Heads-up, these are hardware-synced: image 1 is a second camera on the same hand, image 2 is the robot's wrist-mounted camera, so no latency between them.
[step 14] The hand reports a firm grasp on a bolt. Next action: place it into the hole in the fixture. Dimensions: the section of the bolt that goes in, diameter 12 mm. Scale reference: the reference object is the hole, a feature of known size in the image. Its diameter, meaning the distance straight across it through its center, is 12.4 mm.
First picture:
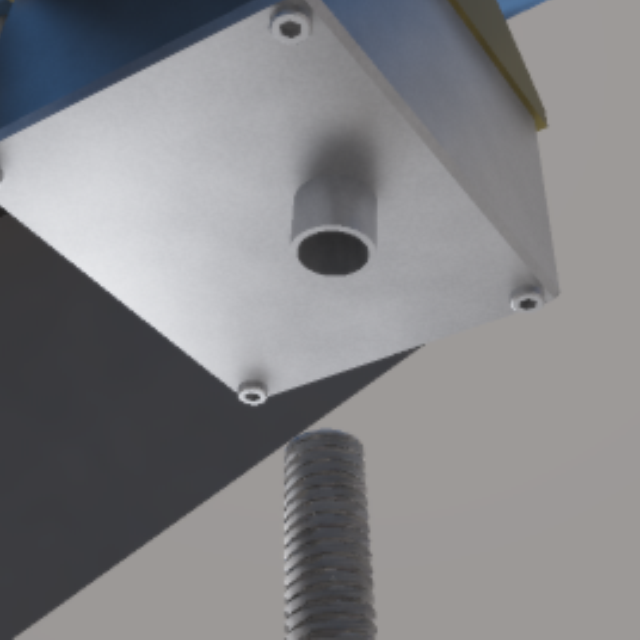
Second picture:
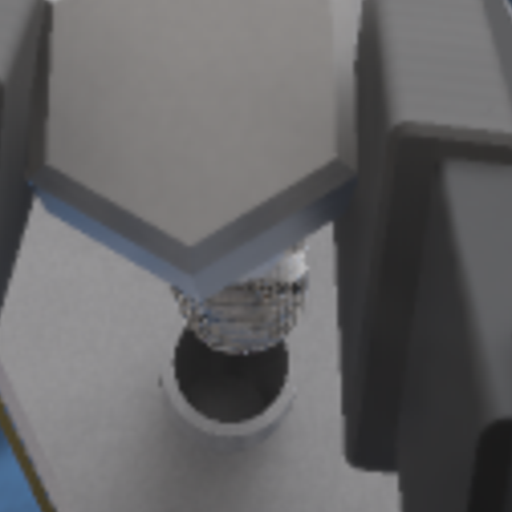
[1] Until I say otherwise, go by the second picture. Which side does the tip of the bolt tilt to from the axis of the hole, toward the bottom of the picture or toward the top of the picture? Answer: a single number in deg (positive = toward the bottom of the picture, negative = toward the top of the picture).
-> -3
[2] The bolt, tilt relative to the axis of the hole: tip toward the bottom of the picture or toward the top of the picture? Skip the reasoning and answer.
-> Up
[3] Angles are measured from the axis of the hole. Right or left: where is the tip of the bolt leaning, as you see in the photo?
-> right
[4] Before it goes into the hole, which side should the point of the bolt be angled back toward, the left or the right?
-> It should be angled back toward the left.
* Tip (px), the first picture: [324, 450]
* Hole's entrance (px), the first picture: [333, 253]
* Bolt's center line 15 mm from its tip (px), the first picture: [327, 550]
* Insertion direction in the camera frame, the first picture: [0.03, -0.66, 0.75]
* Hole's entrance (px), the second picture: [231, 362]
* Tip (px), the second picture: [242, 288]
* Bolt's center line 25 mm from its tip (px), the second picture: [229, 234]
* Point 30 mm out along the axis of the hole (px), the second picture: [241, 301]
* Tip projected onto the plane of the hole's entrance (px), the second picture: [230, 362]
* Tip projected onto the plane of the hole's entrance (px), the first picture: [333, 253]
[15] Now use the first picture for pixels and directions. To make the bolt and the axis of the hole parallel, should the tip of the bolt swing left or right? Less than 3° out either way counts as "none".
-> Right
